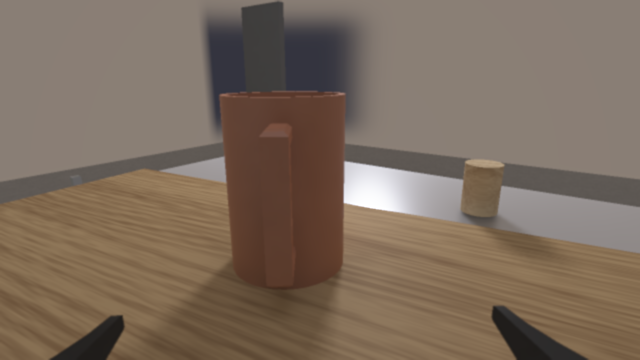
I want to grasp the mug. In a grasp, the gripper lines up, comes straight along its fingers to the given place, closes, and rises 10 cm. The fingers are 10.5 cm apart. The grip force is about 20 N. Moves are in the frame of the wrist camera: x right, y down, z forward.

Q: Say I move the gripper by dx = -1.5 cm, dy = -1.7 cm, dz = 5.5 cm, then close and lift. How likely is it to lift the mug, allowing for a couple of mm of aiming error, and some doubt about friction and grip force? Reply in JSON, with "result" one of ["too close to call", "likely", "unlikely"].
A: {"result": "too close to call"}

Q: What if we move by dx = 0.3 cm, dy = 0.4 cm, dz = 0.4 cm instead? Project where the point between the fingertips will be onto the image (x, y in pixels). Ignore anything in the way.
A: [322, 324]
